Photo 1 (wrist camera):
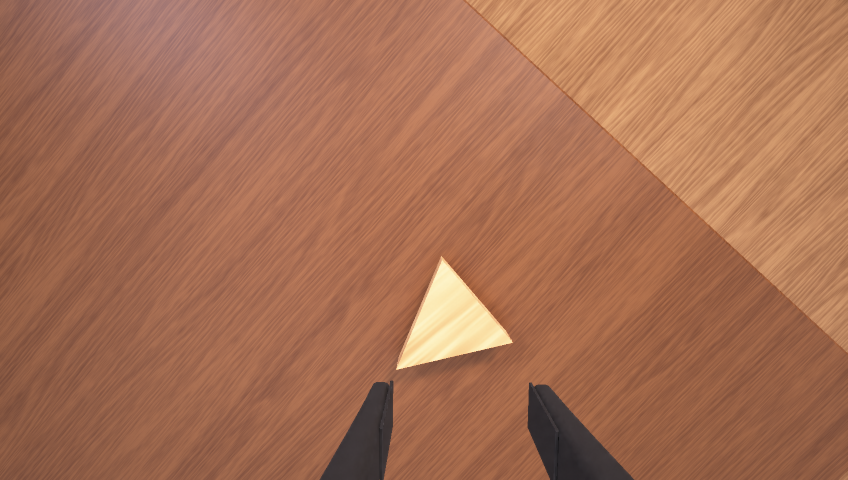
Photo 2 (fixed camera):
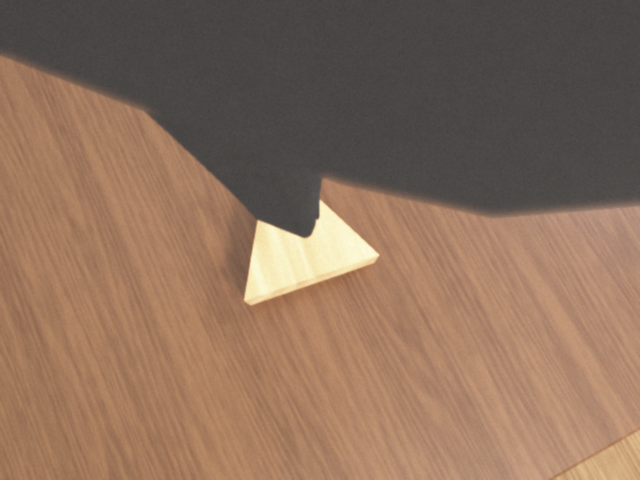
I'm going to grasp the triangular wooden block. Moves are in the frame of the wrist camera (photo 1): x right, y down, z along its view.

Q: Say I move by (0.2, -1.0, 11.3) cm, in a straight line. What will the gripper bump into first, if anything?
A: Nothing
